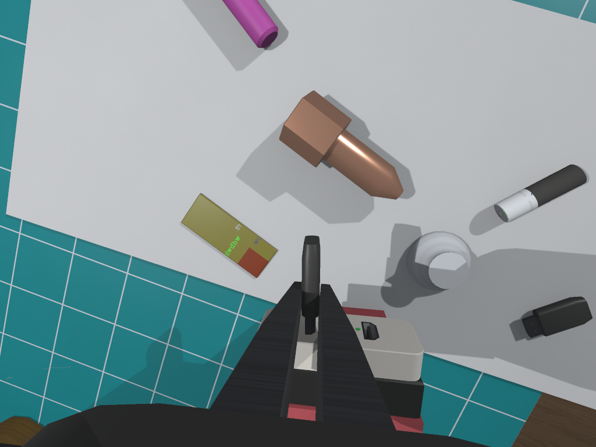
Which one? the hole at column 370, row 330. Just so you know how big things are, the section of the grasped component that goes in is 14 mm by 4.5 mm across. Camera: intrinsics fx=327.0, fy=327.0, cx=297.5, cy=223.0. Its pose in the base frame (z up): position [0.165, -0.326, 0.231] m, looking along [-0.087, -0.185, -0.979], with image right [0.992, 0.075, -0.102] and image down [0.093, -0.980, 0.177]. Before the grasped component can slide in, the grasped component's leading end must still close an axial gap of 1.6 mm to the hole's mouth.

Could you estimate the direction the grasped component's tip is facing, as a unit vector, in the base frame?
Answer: [0.07, -1.00, -0.01]

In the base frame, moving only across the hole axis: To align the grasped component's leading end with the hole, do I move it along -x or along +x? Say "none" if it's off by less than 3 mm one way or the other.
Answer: +x

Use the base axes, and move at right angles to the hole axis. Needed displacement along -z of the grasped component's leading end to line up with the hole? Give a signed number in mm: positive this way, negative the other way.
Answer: 5

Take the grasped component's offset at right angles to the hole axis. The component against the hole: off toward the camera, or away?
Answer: toward the camera

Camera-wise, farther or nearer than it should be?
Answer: Nearer

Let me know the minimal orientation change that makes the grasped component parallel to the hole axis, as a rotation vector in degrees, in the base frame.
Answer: [-1, 0, -3]

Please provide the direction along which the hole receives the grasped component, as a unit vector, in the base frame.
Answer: [0.03, -1.00, 0.00]

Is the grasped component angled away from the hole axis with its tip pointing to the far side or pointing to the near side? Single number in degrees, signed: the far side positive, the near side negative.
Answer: 1

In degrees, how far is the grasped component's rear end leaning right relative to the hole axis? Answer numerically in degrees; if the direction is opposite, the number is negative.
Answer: -2

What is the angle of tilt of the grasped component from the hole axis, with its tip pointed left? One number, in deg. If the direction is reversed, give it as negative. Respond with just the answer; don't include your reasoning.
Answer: -2

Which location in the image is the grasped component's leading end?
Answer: (310, 326)

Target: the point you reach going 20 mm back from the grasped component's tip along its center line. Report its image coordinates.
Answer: (311, 284)

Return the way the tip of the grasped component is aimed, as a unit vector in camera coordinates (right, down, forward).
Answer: [0.00, 0.98, 0.19]

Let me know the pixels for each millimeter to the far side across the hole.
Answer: 1.1

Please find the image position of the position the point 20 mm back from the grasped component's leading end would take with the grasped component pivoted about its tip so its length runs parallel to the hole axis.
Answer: (313, 284)

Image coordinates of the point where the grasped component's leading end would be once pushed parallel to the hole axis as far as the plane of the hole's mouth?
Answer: (310, 330)
